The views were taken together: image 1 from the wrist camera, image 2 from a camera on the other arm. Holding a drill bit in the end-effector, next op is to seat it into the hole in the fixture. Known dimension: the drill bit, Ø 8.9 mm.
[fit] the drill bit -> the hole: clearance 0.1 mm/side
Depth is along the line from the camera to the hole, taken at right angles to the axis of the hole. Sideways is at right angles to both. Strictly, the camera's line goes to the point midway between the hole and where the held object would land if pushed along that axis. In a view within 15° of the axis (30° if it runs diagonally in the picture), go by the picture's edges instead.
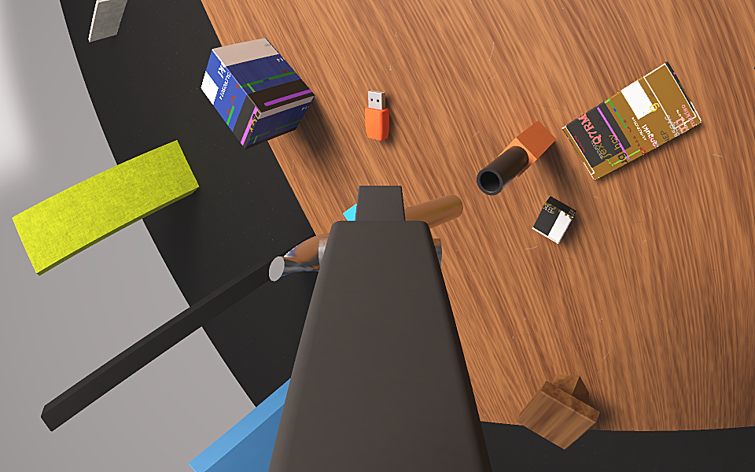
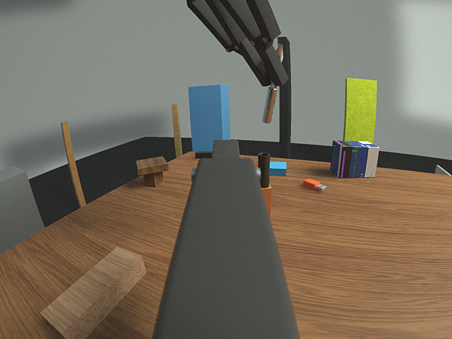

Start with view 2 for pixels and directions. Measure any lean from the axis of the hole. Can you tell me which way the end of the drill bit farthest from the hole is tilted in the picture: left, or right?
Right
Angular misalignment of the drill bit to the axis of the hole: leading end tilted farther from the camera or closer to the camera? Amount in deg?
farther, 7°
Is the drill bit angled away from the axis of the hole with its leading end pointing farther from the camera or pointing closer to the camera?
farther
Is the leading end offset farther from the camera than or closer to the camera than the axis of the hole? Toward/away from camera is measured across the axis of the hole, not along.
closer
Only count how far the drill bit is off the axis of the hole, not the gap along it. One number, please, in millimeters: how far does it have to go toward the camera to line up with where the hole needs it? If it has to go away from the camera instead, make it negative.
-2.1 mm
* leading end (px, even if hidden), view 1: [453, 206]
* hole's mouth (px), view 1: [489, 182]
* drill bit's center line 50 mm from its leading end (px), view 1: [360, 239]
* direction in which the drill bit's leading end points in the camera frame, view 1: [0.64, -0.23, 0.73]
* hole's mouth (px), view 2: [264, 154]
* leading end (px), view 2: [266, 122]
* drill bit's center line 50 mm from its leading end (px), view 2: [275, 73]
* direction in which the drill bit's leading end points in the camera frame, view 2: [-0.13, 0.88, 0.46]
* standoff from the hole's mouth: 33.6 mm
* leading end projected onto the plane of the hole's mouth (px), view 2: [266, 154]
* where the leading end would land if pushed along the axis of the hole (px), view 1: [490, 175]
